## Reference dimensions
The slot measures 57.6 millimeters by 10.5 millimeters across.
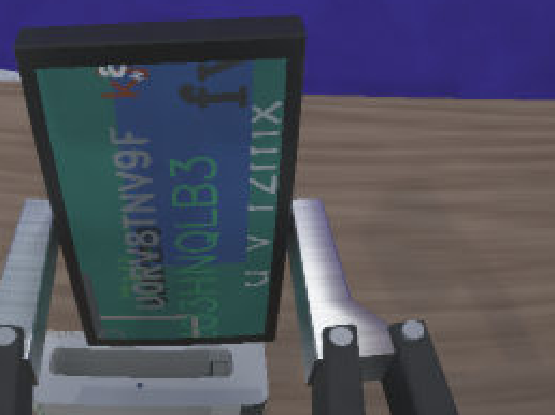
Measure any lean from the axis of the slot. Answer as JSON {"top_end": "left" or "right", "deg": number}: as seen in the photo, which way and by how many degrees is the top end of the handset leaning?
{"top_end": "left", "deg": 2}
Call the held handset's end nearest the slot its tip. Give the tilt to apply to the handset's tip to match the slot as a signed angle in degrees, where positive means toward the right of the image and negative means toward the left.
-2°
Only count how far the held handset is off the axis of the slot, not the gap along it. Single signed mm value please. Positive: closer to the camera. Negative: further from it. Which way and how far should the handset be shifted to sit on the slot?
-2.0
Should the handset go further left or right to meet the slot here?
left
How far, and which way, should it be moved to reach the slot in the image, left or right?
12.4 mm left
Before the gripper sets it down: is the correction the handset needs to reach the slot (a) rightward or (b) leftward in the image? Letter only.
b
